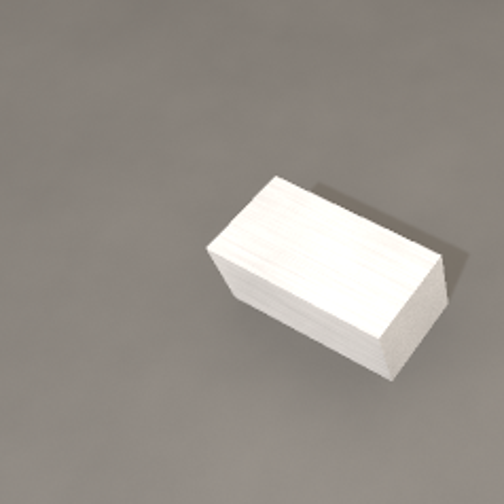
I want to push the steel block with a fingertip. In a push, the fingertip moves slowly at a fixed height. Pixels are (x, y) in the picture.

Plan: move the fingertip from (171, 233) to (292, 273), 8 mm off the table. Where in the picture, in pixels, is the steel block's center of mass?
(333, 277)

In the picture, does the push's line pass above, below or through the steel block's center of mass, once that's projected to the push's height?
Through it

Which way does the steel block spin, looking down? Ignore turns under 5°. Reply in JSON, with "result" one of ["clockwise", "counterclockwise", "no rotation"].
{"result": "no rotation"}
